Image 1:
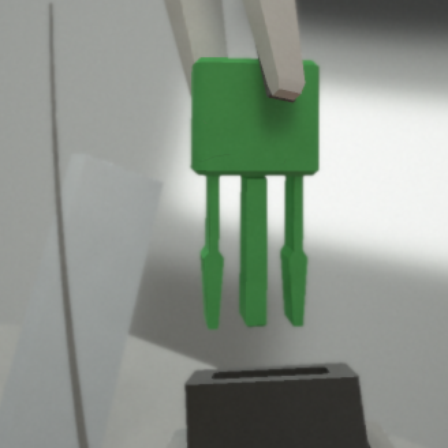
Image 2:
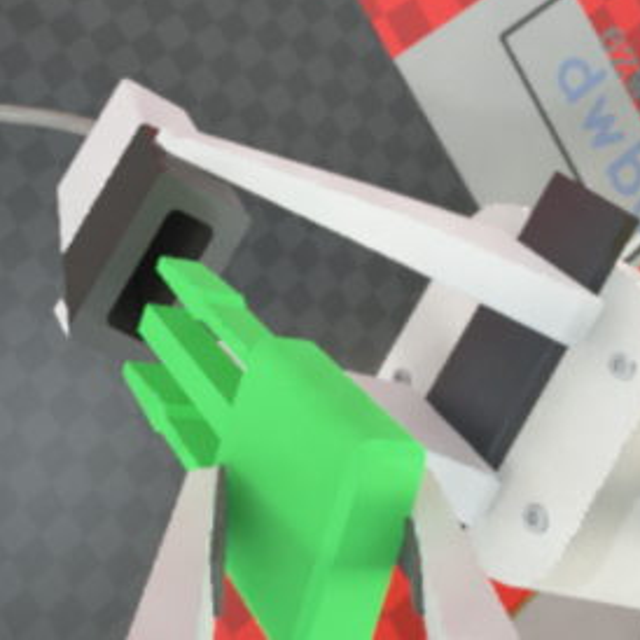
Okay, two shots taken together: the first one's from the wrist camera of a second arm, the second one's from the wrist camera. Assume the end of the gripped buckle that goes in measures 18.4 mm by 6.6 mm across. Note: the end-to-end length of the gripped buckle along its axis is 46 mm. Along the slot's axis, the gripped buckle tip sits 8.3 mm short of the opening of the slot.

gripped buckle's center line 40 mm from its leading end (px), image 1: (254, 94)
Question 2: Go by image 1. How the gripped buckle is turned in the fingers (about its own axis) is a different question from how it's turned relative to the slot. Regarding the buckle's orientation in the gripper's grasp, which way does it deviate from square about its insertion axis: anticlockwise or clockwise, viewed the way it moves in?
Clockwise
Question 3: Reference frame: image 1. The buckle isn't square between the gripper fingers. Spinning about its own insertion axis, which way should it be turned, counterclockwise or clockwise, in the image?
counterclockwise
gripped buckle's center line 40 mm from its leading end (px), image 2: (327, 518)
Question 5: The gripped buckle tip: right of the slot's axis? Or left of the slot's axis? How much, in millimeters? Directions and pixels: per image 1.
left, 2 mm
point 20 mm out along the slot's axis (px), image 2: (181, 346)
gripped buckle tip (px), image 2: (162, 317)
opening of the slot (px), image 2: (160, 275)
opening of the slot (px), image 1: (269, 372)
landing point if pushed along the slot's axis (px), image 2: (155, 290)
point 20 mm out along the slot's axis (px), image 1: (259, 251)
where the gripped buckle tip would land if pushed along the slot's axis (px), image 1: (256, 373)
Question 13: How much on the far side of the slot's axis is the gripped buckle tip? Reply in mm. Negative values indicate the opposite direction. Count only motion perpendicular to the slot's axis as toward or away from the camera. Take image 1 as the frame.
0
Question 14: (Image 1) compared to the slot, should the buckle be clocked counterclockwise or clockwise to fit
clockwise
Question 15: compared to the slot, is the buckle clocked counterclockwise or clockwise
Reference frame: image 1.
counterclockwise
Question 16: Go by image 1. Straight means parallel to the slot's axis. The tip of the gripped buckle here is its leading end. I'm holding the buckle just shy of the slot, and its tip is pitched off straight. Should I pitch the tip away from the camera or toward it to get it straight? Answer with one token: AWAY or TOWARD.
TOWARD
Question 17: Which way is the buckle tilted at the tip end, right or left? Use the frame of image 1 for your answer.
Left
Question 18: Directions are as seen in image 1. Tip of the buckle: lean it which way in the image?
Right
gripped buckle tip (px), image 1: (252, 321)
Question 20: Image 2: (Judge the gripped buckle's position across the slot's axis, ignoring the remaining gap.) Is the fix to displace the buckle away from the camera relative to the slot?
No
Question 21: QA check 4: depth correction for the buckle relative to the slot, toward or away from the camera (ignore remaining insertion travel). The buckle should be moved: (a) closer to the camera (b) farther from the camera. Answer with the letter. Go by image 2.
a
